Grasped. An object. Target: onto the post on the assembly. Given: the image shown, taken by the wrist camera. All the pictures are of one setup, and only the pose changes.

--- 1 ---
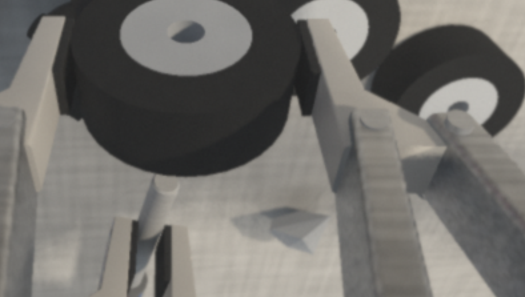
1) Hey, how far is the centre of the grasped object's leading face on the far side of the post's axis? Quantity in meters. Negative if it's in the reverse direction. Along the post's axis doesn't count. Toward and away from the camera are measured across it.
-0.0024

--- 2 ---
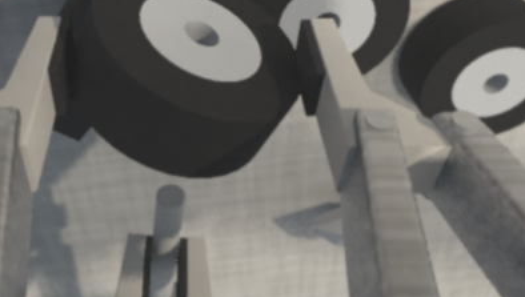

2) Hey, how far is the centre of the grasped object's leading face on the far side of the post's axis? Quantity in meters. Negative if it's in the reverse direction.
+0.0041

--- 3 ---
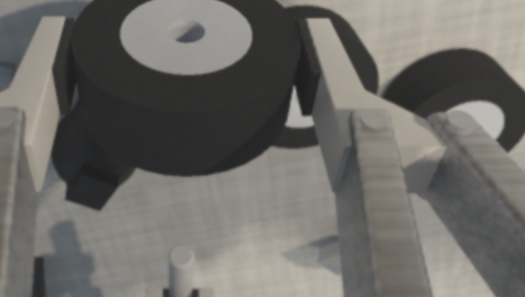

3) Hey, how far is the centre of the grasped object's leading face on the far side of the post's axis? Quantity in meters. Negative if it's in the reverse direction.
0.0000

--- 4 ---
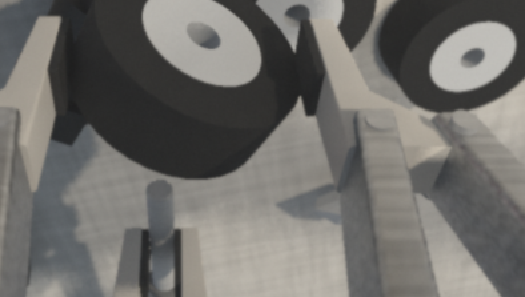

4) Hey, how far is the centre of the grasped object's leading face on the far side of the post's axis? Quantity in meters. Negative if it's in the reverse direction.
-0.0014

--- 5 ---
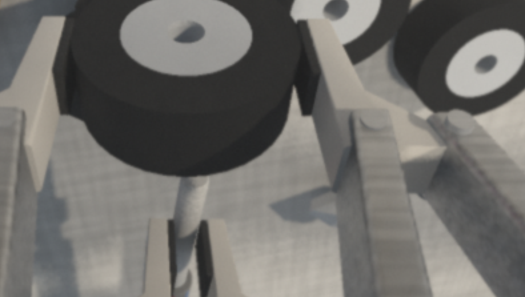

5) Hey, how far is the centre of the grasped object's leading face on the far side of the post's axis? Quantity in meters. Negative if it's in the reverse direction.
-0.0021
